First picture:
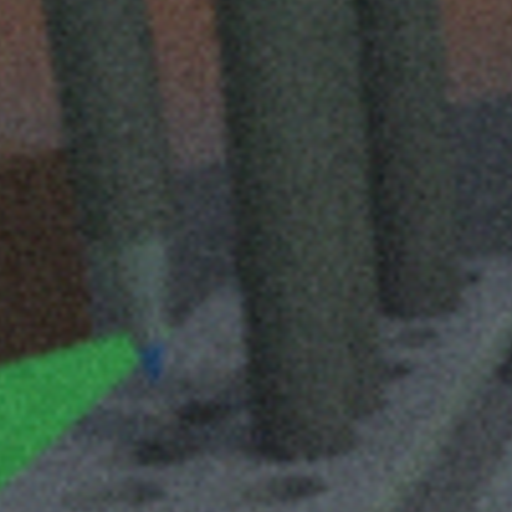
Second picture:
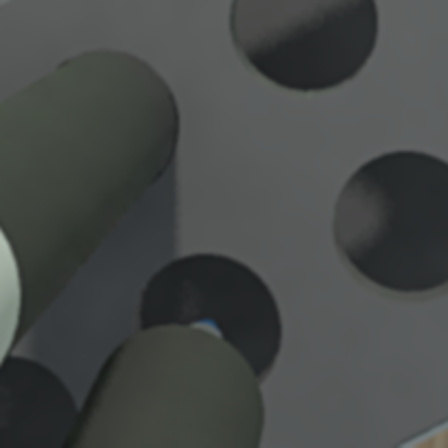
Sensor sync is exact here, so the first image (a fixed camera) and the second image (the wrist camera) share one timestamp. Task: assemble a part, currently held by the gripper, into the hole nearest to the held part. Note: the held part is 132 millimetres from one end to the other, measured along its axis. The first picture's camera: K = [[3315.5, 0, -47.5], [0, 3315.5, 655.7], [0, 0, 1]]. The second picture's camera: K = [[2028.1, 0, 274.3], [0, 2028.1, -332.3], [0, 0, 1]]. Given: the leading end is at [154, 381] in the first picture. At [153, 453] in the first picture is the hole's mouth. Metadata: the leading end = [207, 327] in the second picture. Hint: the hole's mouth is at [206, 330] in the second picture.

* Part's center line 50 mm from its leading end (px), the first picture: [109, 96]
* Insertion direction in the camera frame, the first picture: [0.11, 0.95, 0.30]
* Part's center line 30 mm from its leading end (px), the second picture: [172, 425]
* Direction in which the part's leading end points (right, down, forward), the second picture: [0.08, 0.00, 1.00]
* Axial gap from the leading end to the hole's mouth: 13.7 mm
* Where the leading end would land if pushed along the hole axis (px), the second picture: [220, 300]
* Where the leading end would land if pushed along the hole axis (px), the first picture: [162, 457]
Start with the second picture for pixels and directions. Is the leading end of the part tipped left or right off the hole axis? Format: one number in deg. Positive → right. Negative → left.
0
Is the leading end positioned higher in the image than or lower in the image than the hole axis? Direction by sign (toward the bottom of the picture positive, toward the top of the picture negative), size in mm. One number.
-3.6
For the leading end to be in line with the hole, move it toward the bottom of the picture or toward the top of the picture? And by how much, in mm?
Down, 3.6 mm
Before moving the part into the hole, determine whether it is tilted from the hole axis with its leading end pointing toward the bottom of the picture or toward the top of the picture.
Up
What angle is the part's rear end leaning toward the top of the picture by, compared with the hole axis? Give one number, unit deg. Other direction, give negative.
-5
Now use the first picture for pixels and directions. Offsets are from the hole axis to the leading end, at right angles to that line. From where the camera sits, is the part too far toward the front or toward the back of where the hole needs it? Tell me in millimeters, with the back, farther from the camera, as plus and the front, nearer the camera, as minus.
-3.7 mm
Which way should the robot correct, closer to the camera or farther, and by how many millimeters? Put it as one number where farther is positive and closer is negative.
+3.7 mm
